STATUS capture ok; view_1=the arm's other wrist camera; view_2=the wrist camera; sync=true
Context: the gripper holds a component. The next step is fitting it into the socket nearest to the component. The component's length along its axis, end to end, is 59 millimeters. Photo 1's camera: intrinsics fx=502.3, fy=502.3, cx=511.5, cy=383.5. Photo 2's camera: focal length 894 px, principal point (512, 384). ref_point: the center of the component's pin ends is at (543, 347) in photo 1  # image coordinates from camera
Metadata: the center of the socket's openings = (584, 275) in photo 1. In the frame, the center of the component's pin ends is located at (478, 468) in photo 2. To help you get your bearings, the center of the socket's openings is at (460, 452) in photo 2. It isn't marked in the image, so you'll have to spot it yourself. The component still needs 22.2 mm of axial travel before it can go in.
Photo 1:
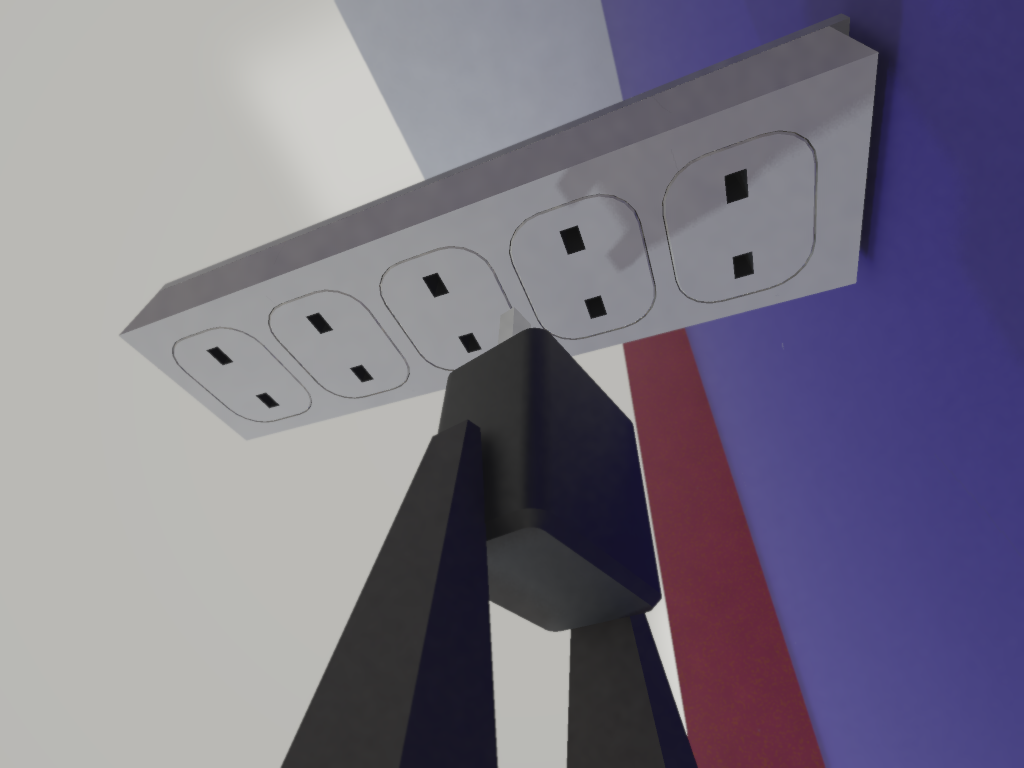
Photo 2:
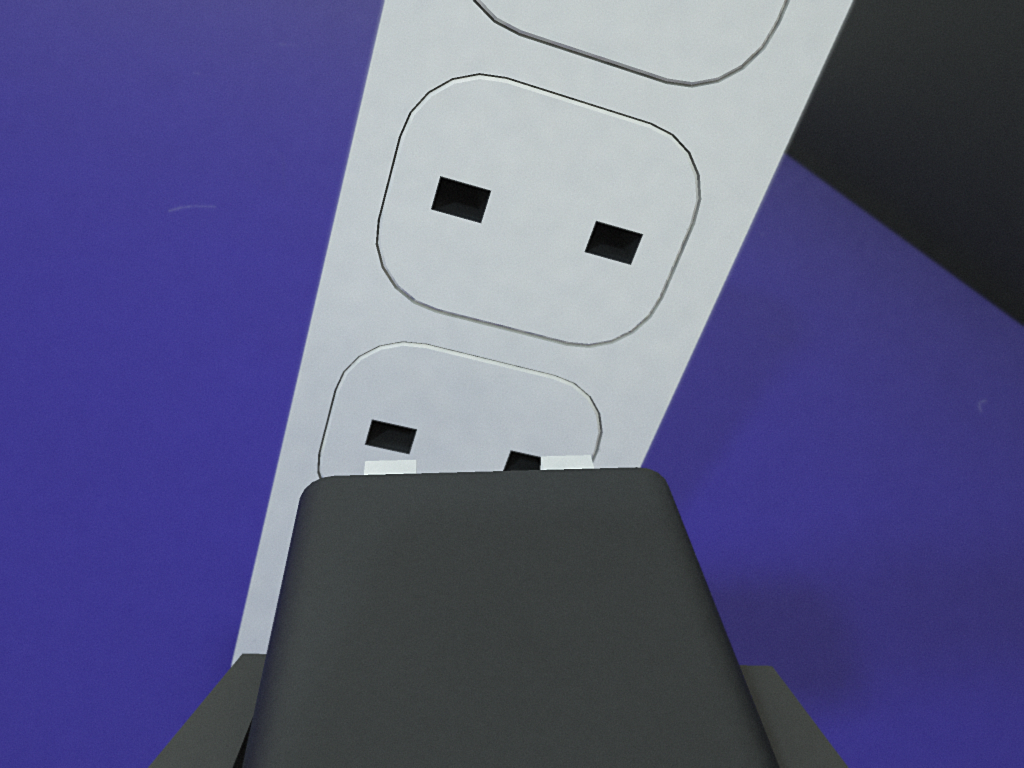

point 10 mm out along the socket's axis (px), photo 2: (462, 490)
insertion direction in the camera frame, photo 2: [-0.08, -0.49, 0.87]
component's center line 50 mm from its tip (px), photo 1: (544, 539)
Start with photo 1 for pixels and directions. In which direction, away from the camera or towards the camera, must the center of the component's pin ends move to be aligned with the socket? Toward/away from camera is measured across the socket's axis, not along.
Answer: towards
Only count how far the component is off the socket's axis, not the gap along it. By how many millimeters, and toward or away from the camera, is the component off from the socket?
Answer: 5 mm away from the camera.
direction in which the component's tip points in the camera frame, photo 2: [-0.08, -0.49, 0.87]
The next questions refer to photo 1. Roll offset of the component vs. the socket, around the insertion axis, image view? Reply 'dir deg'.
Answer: ccw 16
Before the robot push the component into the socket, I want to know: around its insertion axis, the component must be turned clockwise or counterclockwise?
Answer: Clockwise
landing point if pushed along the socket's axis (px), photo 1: (543, 293)
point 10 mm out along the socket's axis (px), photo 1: (587, 298)
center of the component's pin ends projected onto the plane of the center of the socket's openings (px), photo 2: (471, 383)
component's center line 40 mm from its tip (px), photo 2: (499, 727)
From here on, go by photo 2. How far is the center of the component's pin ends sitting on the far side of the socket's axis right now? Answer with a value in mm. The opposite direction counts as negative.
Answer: -12
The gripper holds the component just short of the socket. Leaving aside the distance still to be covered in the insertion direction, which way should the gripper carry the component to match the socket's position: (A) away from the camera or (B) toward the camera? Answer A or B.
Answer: A
